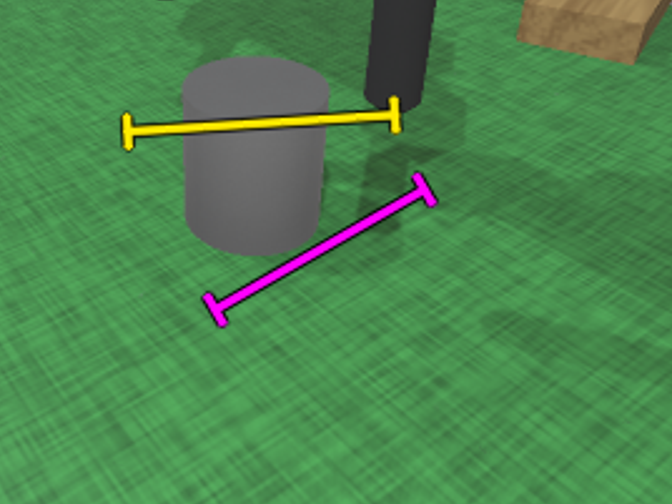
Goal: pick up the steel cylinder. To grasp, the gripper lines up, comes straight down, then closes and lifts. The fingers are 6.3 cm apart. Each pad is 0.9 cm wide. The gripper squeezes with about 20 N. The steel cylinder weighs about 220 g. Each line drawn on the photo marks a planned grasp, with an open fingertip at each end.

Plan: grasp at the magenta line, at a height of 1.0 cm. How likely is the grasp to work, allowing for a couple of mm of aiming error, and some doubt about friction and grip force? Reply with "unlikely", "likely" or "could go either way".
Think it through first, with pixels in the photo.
Open fingertips: [215, 309] and [424, 189]
Way in: clear.
Between the pads: nothing. They close 0.7 cm to the side of it.
Answer: unlikely
